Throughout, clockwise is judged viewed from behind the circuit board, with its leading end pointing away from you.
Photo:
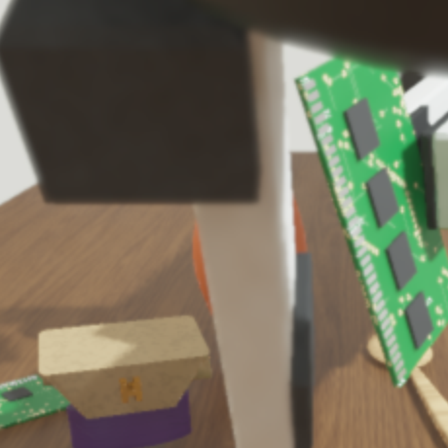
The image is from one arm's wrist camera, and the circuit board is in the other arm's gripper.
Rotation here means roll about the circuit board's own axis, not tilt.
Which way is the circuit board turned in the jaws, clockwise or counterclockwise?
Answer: clockwise
